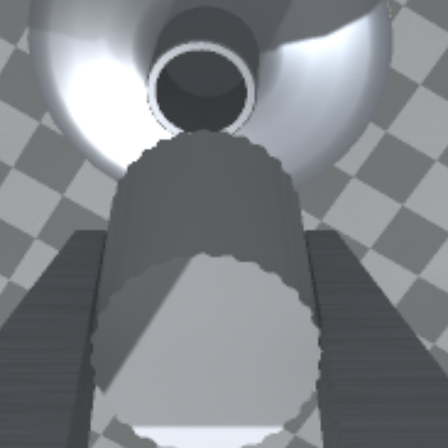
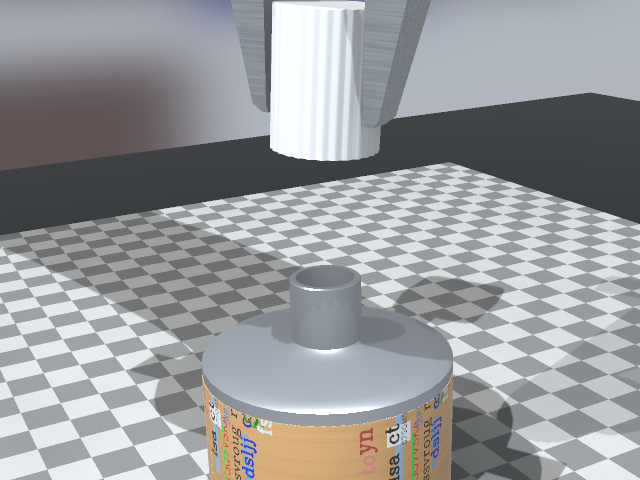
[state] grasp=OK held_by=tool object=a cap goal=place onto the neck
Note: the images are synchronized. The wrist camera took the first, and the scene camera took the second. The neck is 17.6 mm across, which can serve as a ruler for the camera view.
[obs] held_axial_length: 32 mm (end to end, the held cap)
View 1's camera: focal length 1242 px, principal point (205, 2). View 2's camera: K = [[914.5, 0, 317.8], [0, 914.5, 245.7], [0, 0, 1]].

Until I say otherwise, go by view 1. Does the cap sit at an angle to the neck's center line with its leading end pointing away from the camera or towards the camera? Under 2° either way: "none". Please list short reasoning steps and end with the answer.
If it were straight, the cap would be seen about 29° from end-on
It's seen about 28° from end-on
Its rear end leans 29 - 28 = 1° towards the camera, so its leading end points away from the camera
So: none
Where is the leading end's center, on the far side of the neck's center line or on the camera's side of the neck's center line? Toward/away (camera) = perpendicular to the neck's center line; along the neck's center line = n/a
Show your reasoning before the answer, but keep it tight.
View 1: leading end at (205, 216), neck at (200, 92)
View 2: leading end at (324, 147), neck at (325, 276)
Let g be the gap along the axis, d the offset away from view 1's camera, and s the offset to the right in view 1
s ≈ 3.2 mm
In view 1 it looks 15.9 mm out along the axis: 0.4 g + 0.92 d - 0.02 s = 15.9
In view 2 it looks 29.5 mm out along the axis: 0.94 g - 0.27 d - 0.22 s = 29.5
Solving: g = 33.0 mm, d = 3.0 mm
So: far side
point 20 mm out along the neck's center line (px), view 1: (191, 149)
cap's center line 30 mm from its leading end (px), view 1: (205, 347)
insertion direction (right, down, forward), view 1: [0.06, -0.33, 0.94]
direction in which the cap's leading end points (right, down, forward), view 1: [0.00, -0.31, 0.95]
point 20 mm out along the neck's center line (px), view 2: (322, 197)
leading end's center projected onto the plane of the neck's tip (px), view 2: (328, 282)
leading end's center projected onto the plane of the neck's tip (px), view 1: (218, 112)
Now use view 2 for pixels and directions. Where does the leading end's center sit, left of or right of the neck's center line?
right
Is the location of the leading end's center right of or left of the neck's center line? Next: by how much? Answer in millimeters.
right, 0.7 mm
